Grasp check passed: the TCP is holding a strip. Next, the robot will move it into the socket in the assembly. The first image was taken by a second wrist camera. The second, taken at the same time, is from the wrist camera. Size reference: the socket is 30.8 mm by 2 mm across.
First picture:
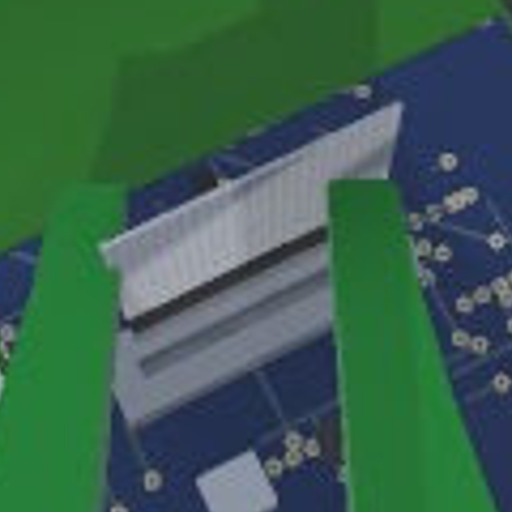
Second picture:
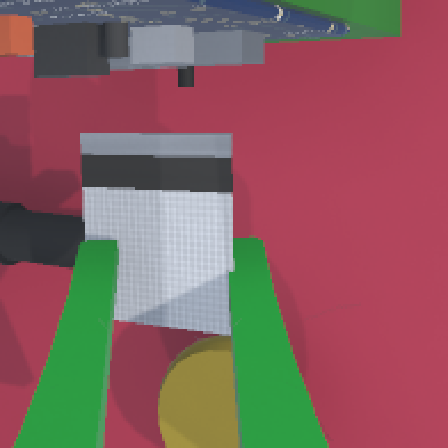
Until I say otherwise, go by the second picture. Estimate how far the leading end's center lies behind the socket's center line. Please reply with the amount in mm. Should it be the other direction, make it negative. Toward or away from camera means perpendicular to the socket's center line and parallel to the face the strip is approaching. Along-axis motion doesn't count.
0.4
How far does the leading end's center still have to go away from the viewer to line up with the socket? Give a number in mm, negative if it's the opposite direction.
-0.4
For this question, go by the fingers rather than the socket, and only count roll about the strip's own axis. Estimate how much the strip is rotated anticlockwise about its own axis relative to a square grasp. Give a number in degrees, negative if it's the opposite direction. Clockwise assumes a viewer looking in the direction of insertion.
26
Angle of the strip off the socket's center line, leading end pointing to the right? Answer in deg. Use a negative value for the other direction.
0
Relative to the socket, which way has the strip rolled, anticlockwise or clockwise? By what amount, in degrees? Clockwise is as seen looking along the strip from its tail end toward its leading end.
0°
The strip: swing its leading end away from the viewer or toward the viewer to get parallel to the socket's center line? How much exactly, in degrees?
0°
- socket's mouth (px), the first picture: (260, 309)
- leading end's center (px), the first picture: (257, 280)
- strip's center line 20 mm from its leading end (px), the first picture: (255, 224)
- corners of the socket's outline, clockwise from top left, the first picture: (137, 360), (371, 244), (380, 259), (144, 376)
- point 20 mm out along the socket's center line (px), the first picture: (258, 262)
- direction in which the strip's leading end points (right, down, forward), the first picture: [0.04, 0.42, 0.91]
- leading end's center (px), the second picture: (152, 133)
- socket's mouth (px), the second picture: (149, 67)
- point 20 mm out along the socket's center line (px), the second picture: (152, 181)
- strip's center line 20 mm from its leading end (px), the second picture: (155, 245)
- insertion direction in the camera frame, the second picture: [-0.02, -1.00, -0.09]
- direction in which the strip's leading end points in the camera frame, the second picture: [-0.03, -0.99, -0.10]
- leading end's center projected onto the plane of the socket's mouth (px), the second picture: (150, 67)
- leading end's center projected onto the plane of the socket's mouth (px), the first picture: (258, 305)
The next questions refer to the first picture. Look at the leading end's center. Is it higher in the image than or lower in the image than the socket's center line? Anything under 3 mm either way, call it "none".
none
